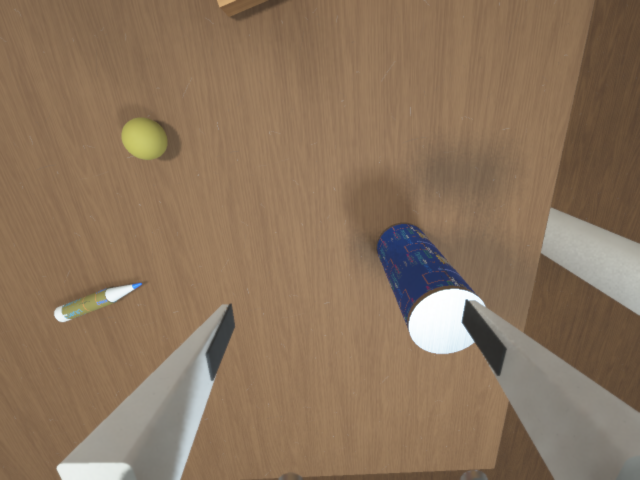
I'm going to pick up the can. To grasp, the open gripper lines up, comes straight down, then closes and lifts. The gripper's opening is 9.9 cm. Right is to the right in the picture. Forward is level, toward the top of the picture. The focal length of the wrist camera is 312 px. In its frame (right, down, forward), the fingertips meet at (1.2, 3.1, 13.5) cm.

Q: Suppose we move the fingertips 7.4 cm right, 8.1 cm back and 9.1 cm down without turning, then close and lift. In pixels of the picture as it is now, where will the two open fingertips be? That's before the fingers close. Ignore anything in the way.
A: (366, 331) and (490, 329)

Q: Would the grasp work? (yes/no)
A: no

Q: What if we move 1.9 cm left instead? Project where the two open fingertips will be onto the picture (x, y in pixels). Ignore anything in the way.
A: (190, 314) and (419, 310)

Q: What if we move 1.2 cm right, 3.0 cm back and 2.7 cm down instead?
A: (273, 331) and (454, 328)

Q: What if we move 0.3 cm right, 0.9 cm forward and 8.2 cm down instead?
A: (268, 230) and (417, 227)

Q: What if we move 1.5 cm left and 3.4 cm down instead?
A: (222, 276) and (408, 272)

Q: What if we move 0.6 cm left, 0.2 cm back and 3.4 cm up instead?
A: (191, 380) and (488, 375)

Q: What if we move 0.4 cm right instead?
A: (242, 314) and (471, 310)

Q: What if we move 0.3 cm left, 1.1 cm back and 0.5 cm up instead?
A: (225, 342) and (455, 338)

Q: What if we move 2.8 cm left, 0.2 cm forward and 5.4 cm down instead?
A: (210, 256) and (378, 253)
